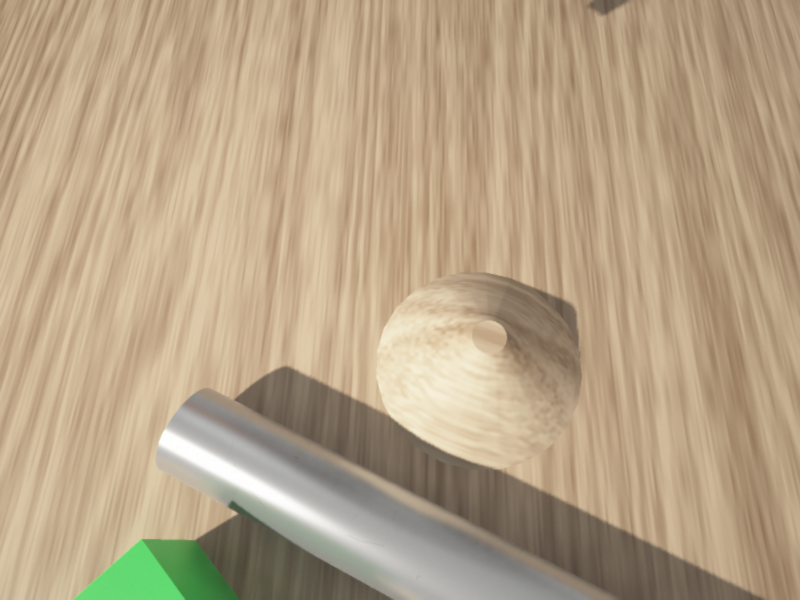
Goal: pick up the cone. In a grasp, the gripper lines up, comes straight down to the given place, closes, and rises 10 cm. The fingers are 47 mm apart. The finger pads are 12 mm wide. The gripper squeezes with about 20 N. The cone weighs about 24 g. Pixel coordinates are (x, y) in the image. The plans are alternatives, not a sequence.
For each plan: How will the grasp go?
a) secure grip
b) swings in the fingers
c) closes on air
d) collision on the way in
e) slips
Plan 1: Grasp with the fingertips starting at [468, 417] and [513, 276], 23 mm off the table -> e
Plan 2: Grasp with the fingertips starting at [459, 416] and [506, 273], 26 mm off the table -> e
